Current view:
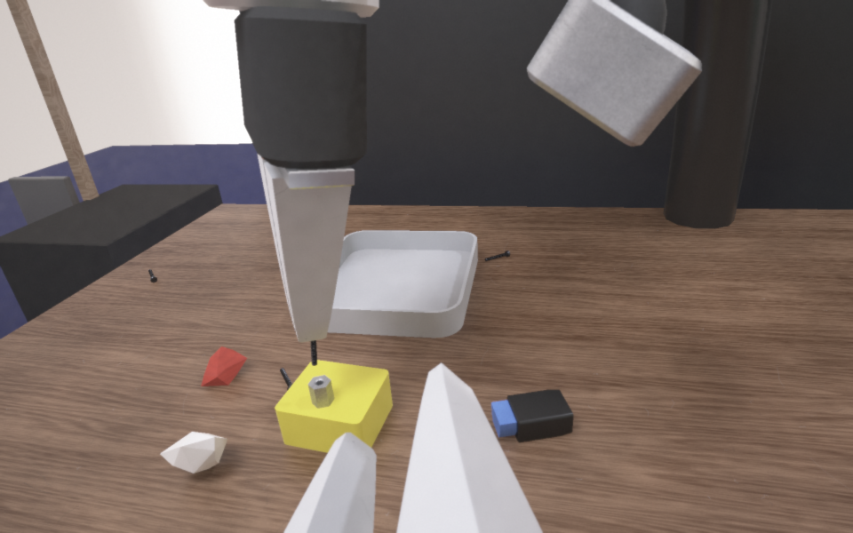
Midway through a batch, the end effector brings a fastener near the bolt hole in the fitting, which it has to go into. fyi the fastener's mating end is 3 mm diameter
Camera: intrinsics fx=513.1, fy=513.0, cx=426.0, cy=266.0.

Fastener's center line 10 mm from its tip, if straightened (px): (311, 347)
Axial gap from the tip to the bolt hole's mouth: 11.4 mm
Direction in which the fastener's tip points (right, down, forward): [-0.05, 0.91, 0.41]
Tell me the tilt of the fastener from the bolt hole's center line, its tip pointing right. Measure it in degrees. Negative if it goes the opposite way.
-7.1
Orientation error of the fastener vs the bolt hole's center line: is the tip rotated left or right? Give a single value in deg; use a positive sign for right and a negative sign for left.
-7.1
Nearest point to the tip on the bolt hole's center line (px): (315, 363)
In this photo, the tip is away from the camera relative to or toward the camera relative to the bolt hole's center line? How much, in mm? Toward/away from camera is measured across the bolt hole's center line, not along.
0.3 mm toward
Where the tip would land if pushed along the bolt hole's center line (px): (318, 382)
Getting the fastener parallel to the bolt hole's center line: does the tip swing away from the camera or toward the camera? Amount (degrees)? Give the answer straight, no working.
0.4 degrees away
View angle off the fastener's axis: 55.5 degrees
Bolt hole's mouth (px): (319, 382)
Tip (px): (314, 364)
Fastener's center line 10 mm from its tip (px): (313, 347)
